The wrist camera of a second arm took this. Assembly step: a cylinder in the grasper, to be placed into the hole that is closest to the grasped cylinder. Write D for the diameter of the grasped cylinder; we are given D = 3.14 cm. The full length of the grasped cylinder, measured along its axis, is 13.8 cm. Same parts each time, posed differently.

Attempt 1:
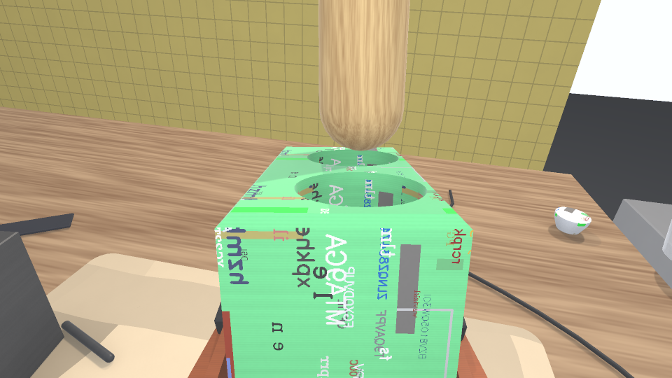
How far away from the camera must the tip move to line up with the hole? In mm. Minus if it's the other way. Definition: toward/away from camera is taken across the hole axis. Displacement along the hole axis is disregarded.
-5.7

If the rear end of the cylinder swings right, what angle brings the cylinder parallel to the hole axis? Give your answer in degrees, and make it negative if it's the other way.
0.0

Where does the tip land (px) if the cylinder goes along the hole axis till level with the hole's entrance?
(360, 154)

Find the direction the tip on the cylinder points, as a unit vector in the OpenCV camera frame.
[-0.01, 0.96, 0.27]

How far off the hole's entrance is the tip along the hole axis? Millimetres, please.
1.9 mm

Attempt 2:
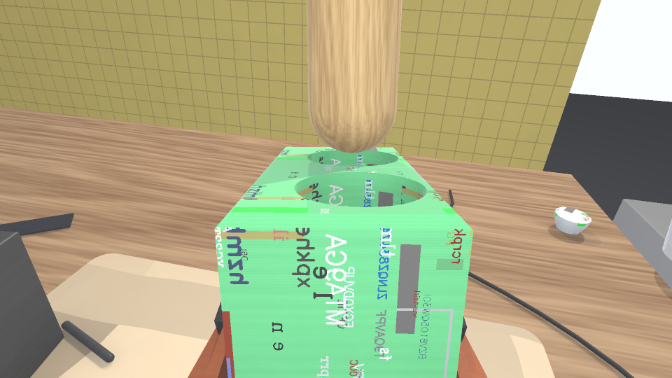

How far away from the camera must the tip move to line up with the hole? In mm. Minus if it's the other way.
0.8

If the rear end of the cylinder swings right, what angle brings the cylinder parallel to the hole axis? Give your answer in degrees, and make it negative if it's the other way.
0.1

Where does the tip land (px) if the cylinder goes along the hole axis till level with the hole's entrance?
(351, 157)

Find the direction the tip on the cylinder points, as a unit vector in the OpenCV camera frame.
[0.00, 0.96, 0.27]

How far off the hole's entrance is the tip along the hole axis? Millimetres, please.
2.1 mm

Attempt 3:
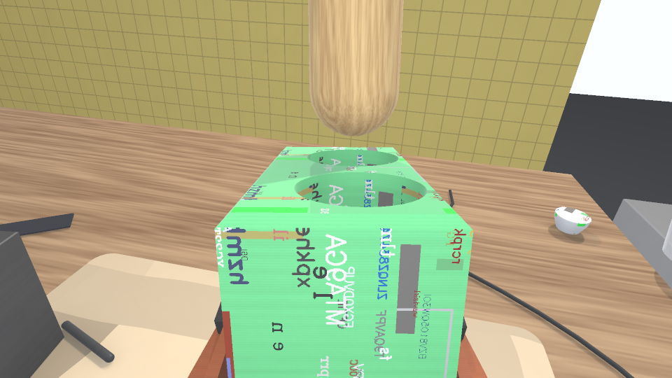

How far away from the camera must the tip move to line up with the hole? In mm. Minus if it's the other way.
0.0

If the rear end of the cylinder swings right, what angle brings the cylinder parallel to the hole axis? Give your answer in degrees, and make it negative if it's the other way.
0.0

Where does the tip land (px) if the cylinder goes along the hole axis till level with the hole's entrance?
(352, 156)

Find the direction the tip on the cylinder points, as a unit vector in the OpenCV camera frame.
[-0.01, 0.96, 0.27]

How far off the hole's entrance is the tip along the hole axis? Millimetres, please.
8.1 mm

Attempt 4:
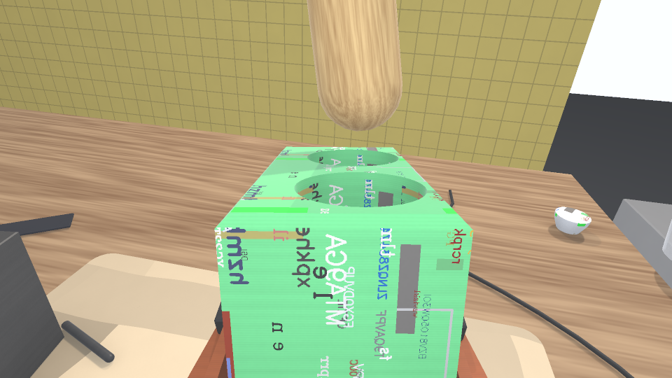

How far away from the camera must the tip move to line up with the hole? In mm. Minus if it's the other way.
-6.7

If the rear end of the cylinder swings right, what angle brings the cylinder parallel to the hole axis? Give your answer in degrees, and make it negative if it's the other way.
7.2

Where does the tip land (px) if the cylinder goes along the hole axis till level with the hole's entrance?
(363, 153)

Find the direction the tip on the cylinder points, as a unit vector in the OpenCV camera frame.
[0.12, 0.97, 0.19]

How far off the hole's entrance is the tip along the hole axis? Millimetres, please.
9.2 mm

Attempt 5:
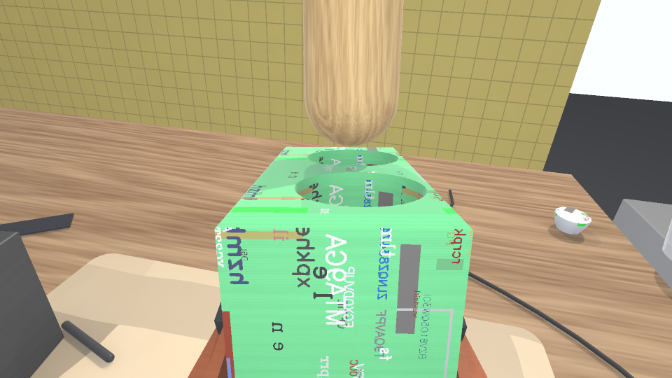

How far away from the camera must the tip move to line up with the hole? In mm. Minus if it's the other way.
7.6

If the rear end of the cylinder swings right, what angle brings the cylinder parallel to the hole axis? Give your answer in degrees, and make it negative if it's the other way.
0.0

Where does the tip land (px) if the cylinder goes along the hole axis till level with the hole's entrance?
(350, 160)

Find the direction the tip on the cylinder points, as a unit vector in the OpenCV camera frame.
[-0.01, 0.97, 0.26]

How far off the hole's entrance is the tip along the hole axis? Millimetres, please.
5.7 mm

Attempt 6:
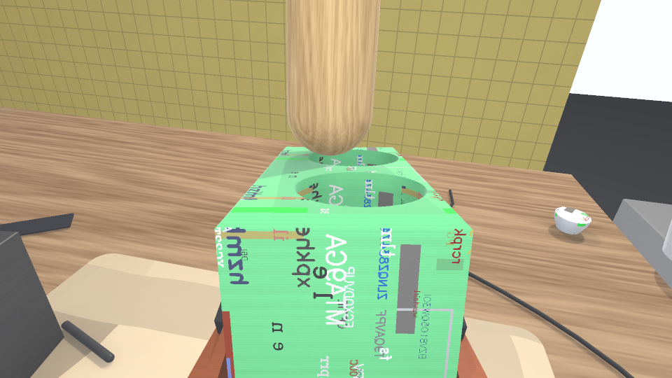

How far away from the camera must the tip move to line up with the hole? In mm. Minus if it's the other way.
-4.1

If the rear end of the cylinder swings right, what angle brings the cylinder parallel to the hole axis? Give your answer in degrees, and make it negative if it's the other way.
-1.8

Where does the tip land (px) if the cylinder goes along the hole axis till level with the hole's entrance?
(328, 154)

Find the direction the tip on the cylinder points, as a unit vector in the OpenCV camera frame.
[-0.04, 0.94, 0.33]

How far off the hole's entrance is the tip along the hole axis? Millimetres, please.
0.4 mm

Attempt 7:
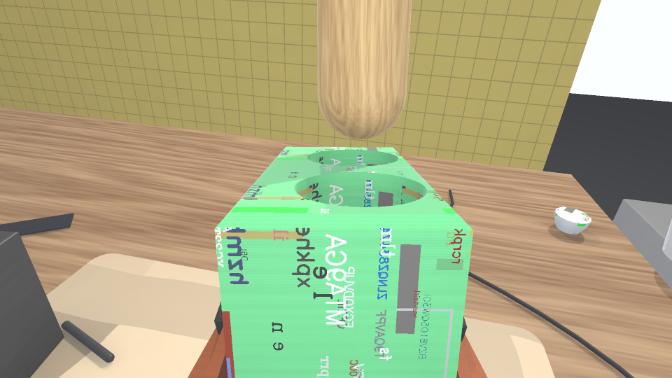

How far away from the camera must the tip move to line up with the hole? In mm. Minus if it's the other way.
-0.9

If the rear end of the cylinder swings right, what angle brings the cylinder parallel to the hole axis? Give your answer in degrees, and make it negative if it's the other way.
0.0

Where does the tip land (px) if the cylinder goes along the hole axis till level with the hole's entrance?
(360, 156)

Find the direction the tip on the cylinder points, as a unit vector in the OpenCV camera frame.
[-0.01, 0.96, 0.27]

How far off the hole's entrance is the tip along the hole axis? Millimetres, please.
6.9 mm

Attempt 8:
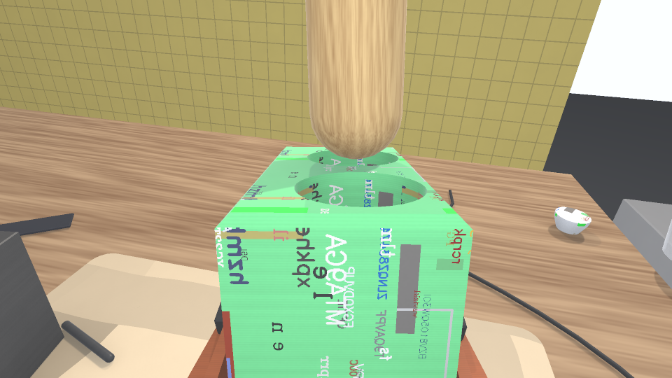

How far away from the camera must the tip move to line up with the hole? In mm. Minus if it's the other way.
6.6

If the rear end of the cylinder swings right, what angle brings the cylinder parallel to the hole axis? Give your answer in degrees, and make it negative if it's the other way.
1.1

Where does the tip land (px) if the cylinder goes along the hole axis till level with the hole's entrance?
(355, 160)

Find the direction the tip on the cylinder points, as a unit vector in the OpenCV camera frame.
[0.02, 0.95, 0.30]

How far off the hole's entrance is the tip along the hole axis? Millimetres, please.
1.1 mm
